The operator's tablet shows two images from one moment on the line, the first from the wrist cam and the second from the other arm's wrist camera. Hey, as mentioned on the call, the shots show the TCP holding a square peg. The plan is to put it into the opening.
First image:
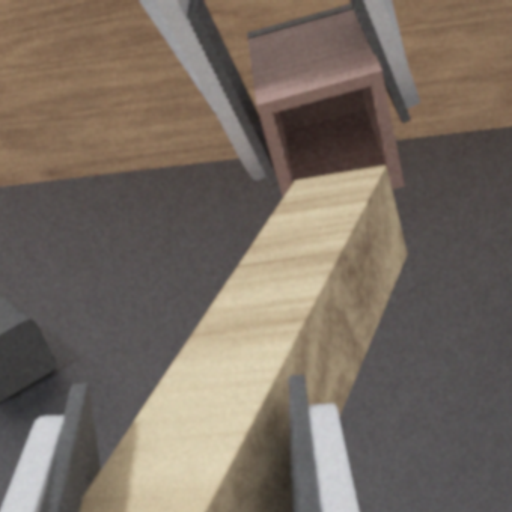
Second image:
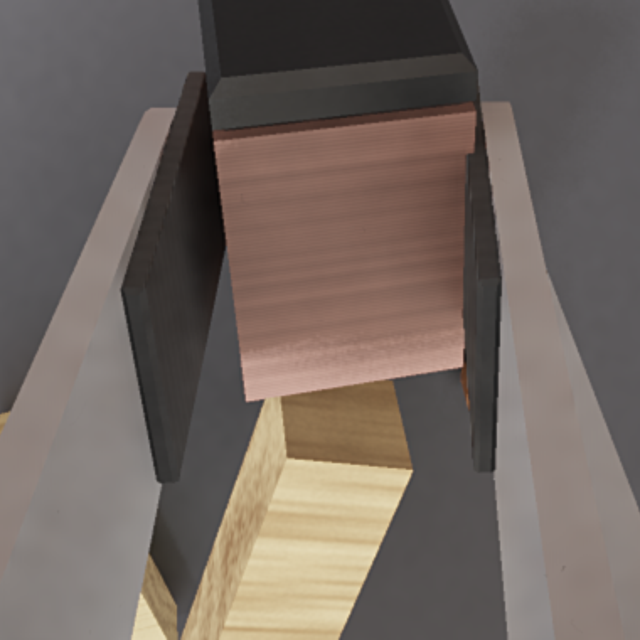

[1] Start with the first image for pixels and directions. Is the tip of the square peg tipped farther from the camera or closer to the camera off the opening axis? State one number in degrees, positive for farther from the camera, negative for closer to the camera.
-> 7

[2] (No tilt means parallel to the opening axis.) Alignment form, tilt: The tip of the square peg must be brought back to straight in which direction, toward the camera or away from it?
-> The tip must be brought back 7° toward the camera.

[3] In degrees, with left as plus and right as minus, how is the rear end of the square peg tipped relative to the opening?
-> +19°

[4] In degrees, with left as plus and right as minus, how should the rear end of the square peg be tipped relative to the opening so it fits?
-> -19°

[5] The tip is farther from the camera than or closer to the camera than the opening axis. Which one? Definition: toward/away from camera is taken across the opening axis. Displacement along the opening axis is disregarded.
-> Farther

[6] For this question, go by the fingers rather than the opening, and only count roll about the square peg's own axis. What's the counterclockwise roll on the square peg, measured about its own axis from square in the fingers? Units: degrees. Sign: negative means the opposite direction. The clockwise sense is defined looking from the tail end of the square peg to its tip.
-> 16

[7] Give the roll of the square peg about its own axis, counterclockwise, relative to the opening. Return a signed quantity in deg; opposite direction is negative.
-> 3

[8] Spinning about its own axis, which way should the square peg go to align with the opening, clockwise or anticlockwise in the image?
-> It should go clockwise.
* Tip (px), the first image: (351, 217)
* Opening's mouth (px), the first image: (333, 146)
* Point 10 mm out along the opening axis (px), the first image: (338, 168)
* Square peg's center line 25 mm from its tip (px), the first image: (317, 282)
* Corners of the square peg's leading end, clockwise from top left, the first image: (295, 180), (385, 165), (407, 254), (319, 265)
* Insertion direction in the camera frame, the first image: [-0.09, -0.64, 0.77]
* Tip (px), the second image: (343, 417)
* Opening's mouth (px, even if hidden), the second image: (340, 305)
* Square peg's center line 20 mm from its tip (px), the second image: (303, 517)
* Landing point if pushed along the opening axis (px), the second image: (337, 288)
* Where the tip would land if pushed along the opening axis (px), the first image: (336, 159)

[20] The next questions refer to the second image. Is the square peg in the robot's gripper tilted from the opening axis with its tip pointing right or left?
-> Right

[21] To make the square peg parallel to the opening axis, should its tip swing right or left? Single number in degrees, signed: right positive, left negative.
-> -19
